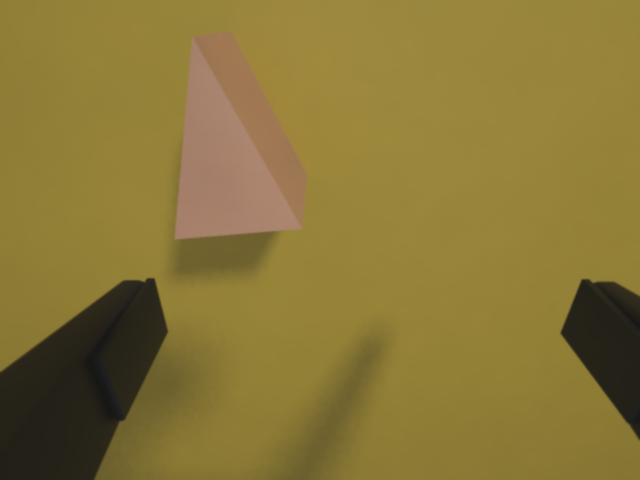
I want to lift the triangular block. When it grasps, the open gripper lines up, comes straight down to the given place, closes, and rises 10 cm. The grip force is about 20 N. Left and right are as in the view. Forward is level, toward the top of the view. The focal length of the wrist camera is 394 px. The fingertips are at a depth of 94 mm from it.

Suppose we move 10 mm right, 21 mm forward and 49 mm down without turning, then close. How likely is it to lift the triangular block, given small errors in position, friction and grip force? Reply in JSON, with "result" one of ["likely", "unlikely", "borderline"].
{"result": "unlikely"}

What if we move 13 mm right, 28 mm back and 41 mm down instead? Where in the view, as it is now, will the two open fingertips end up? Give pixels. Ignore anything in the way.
[252, 294] and [520, 295]

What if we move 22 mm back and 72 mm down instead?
[232, 236] and [461, 237]

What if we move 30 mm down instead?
[197, 242] and [515, 242]

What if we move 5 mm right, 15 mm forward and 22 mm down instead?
[197, 210] and [559, 210]

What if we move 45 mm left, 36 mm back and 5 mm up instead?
[18, 417] and [372, 419]

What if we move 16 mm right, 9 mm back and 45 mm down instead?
[257, 243] and [536, 243]

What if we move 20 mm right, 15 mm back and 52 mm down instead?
[275, 248] and [535, 248]

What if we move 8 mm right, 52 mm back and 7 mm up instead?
[218, 462] and [554, 464]
